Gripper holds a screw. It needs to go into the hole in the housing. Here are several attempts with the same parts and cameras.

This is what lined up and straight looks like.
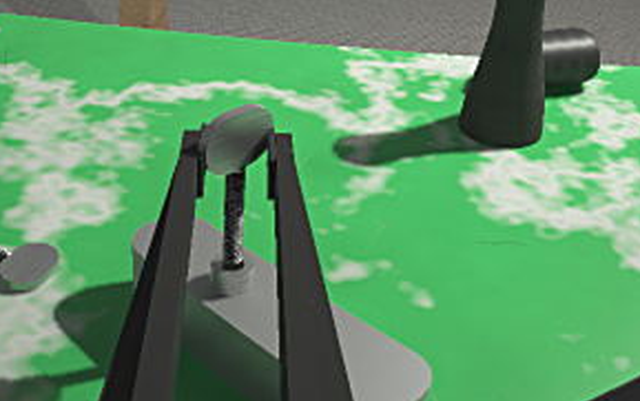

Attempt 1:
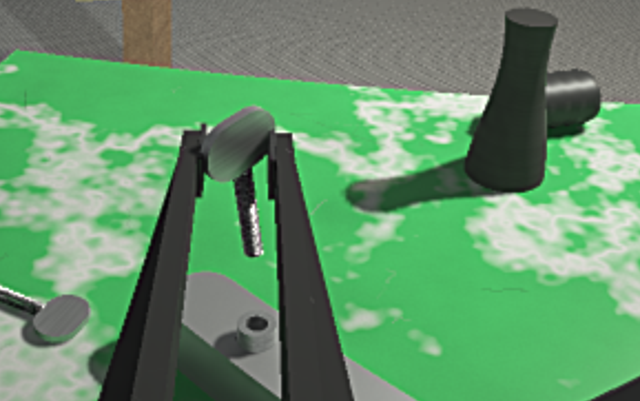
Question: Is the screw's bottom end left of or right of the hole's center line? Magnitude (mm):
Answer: left, 2.0 mm

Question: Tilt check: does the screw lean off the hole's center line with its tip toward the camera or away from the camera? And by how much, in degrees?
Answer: away, 7.1 degrees
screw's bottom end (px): [253, 251]
